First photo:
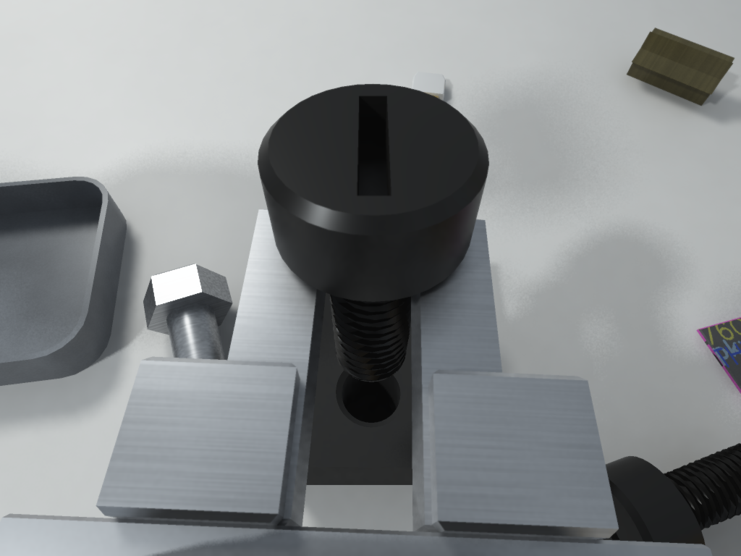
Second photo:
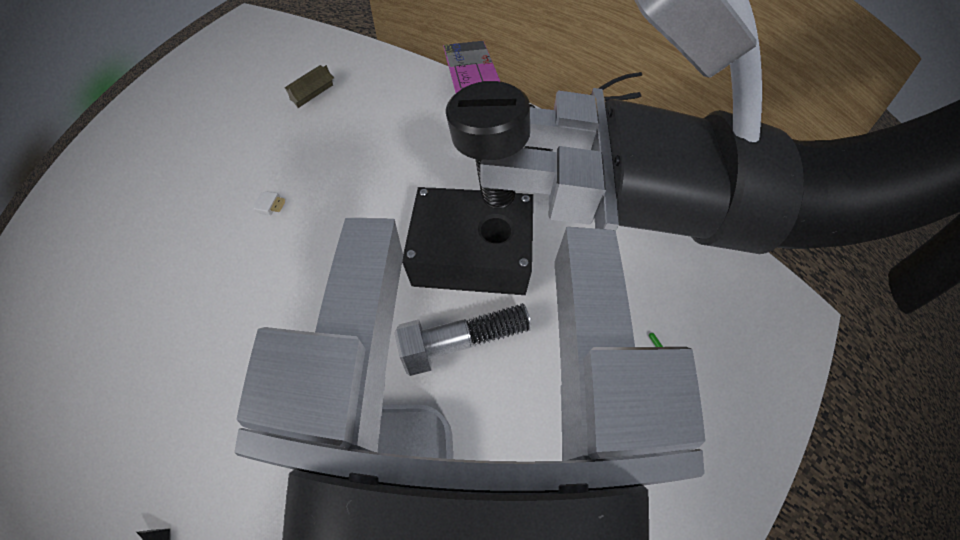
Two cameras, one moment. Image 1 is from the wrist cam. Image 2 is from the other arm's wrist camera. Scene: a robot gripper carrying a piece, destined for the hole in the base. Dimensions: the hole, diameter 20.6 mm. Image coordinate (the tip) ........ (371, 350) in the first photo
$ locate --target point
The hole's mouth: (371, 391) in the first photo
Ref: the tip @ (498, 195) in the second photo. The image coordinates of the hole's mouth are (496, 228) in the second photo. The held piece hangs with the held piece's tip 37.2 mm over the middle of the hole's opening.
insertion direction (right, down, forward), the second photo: [0.01, 0.45, 0.89]

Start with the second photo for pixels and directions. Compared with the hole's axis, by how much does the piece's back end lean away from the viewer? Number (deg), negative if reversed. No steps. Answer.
-1.2

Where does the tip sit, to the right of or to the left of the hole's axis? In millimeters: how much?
0.5 mm right
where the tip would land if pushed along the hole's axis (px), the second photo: (496, 230)
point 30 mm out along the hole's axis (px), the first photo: (374, 358)
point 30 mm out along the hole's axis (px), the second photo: (497, 201)
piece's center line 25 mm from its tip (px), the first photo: (371, 299)
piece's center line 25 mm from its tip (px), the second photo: (495, 167)
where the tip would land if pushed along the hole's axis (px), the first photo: (368, 392)

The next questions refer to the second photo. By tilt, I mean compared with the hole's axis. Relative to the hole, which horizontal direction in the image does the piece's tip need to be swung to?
Left
